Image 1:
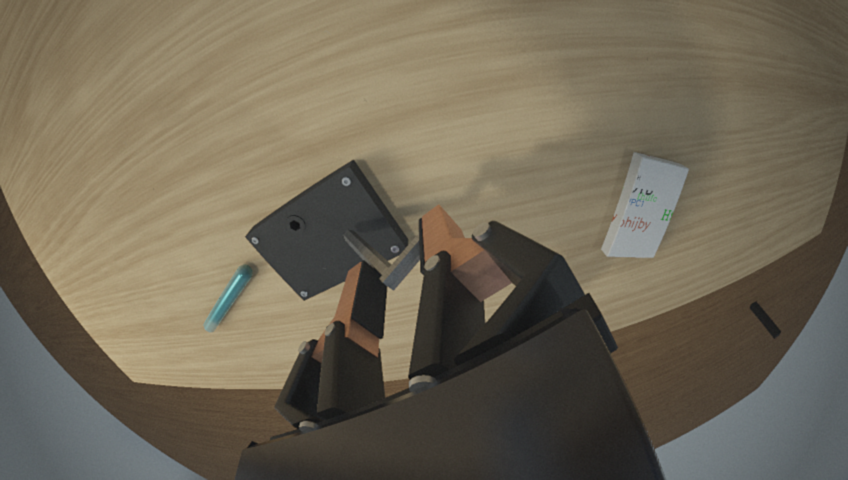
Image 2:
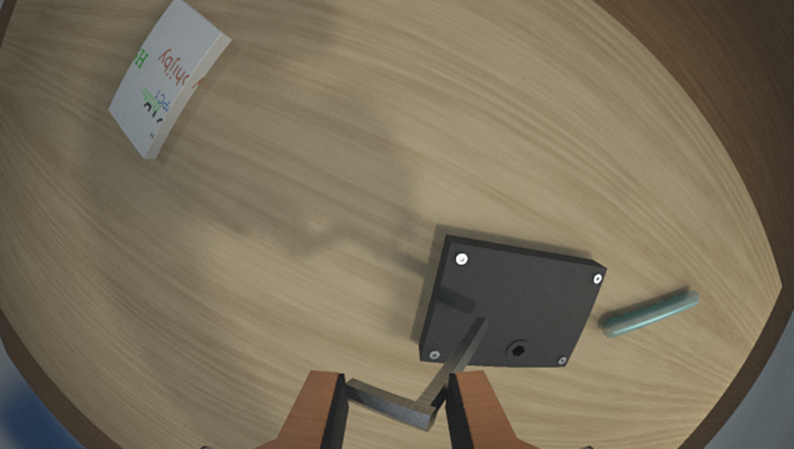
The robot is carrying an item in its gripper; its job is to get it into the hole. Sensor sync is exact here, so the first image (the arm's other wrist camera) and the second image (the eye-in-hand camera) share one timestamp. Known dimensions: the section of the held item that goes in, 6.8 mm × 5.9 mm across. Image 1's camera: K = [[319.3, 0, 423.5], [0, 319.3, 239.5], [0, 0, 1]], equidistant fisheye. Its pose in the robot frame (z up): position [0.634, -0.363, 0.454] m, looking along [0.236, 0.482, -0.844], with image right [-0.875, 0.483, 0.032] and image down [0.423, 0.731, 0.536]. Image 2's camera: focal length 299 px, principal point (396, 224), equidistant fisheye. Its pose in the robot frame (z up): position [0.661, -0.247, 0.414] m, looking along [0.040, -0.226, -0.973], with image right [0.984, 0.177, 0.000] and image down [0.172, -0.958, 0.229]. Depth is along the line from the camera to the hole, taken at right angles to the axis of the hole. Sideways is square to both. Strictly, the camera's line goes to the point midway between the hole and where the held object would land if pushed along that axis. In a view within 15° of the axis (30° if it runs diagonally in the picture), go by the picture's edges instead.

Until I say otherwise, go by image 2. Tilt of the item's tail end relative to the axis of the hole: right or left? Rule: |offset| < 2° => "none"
left
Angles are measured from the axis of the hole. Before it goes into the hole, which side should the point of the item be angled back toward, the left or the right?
It should be angled back toward the left.
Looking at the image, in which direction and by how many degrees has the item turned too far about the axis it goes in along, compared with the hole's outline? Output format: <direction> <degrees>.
counterclockwise 10
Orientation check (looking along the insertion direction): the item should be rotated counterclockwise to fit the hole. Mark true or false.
False
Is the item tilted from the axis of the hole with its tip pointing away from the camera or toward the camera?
away
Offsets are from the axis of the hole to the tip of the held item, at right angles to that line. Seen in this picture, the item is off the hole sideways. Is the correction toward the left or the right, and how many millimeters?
Toward the right, 8.8 mm
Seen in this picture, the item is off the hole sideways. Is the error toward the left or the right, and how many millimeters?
Toward the left, 8.8 mm
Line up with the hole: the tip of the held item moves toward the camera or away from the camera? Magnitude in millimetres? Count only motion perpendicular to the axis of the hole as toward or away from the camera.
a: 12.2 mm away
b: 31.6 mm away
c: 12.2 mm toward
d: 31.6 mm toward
b
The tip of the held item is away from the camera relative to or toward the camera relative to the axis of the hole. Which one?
toward
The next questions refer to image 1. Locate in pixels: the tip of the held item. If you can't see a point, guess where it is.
(349, 235)
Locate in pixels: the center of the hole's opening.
(294, 225)
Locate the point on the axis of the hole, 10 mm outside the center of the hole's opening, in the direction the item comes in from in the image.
(289, 234)
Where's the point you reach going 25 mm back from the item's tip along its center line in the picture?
(363, 249)
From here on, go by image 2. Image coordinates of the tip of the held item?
(481, 323)
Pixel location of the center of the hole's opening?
(518, 351)
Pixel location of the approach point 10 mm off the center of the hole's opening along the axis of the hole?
(525, 363)
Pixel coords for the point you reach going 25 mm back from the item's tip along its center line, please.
(463, 352)
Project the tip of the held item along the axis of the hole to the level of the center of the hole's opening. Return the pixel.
(477, 314)
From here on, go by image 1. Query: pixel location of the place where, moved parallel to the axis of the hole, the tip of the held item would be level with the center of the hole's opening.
(351, 228)
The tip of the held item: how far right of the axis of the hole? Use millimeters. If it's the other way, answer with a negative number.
29.3
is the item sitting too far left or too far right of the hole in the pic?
too far right
